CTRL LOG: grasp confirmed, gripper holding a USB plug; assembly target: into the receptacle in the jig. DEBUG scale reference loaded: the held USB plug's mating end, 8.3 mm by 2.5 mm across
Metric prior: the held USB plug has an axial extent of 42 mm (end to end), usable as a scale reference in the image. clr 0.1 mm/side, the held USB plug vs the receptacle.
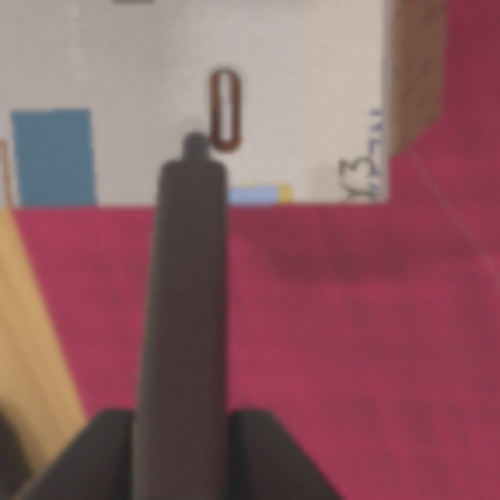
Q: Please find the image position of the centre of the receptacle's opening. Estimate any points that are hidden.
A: x=225, y=111
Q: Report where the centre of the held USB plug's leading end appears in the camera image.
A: x=197, y=173
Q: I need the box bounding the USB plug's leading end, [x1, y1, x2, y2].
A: [181, 130, 212, 214]
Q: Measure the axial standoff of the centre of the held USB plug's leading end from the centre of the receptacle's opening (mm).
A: 6.8
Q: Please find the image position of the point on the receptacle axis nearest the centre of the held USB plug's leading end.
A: x=225, y=151
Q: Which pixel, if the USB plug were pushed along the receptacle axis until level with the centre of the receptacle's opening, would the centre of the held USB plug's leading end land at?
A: x=199, y=132
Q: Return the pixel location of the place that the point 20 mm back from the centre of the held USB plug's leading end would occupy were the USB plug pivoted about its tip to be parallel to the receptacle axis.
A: x=189, y=320
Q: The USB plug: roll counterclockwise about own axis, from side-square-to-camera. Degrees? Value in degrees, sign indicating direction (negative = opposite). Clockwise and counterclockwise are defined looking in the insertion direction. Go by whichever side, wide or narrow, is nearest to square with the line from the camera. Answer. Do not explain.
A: 3
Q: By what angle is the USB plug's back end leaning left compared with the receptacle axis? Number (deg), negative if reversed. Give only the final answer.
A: 0
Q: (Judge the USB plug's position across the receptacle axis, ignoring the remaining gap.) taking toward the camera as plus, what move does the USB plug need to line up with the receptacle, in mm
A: +2.2 mm
